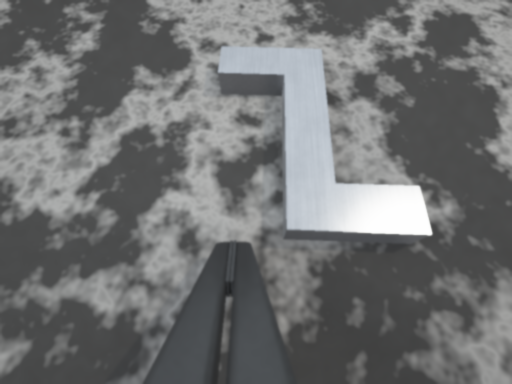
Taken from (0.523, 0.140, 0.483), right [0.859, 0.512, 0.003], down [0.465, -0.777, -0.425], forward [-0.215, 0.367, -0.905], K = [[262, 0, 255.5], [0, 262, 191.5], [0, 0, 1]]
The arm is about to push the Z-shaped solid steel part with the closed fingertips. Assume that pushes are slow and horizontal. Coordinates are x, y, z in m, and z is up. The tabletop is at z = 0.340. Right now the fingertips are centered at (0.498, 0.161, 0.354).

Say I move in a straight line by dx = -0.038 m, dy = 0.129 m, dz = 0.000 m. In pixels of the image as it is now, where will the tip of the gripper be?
(287, 63)

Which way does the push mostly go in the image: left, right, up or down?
up

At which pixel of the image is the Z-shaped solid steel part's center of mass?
(304, 132)

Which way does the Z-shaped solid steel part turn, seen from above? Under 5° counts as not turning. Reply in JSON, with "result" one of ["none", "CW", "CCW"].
{"result": "CW"}
